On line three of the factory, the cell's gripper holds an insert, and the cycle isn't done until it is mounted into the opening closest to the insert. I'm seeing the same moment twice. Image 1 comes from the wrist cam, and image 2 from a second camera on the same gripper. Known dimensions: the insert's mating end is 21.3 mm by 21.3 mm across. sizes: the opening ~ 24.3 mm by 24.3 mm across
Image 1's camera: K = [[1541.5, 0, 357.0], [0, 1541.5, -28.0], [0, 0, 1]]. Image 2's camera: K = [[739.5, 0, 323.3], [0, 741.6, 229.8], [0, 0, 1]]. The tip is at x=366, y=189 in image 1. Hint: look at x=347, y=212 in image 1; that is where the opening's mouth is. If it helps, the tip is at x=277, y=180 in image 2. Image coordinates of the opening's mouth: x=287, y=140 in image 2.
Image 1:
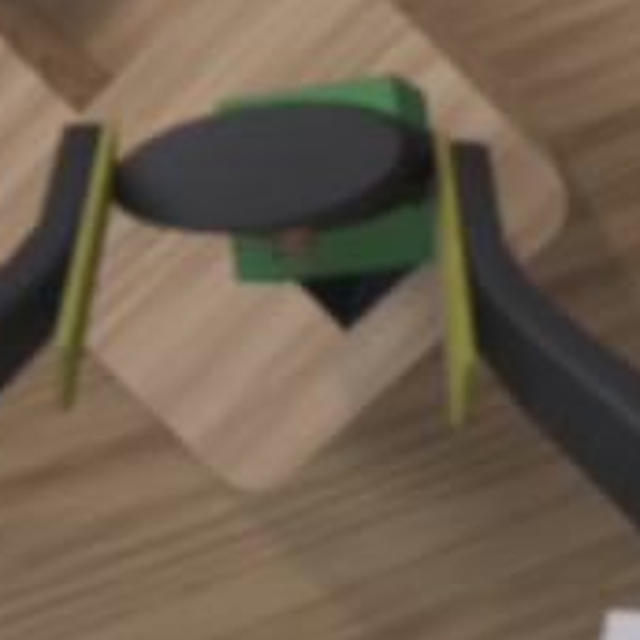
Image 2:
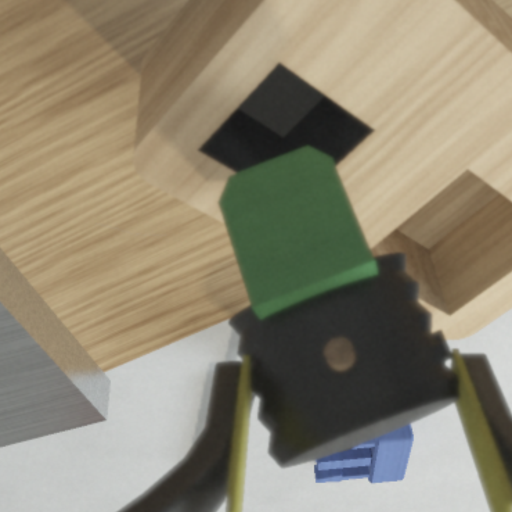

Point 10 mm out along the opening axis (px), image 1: x=343, y=234
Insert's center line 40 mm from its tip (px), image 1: x=279, y=170
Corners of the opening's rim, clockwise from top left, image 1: x=221, y=209, x=348, y=88, x=474, y=215, x=345, y=333
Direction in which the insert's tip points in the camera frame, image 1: [0.24, 0.18, 0.95]
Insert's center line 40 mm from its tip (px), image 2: x=349, y=376
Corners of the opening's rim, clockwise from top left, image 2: x=279, y=61, x=375, y=130, x=293, y=206, x=197, y=150
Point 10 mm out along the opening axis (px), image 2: x=292, y=173
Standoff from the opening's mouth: 6 mm
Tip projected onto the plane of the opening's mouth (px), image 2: x=274, y=161
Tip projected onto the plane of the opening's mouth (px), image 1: x=368, y=177

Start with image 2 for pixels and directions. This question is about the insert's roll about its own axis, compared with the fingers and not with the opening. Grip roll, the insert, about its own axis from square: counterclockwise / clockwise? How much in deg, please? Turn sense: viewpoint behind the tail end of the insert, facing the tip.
Counterclockwise, 10°

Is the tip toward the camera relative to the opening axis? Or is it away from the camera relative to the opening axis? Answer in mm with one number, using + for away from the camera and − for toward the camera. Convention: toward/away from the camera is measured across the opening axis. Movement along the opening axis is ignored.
5

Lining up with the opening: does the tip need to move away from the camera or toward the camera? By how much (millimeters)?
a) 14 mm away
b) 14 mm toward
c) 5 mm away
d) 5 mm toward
d

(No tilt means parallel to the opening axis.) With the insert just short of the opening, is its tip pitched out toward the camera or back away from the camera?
Out toward the camera

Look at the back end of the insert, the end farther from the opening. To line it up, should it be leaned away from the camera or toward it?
Toward it

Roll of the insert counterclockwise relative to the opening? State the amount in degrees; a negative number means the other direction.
-34

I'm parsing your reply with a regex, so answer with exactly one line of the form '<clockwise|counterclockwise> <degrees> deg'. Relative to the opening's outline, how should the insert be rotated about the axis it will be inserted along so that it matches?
counterclockwise 34 deg

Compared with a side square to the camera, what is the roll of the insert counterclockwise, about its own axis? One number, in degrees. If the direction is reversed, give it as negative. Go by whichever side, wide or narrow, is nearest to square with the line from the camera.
2

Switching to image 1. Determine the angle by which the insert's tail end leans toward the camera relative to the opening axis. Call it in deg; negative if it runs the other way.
17

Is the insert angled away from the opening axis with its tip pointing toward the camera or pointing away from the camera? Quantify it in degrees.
Away, 17°
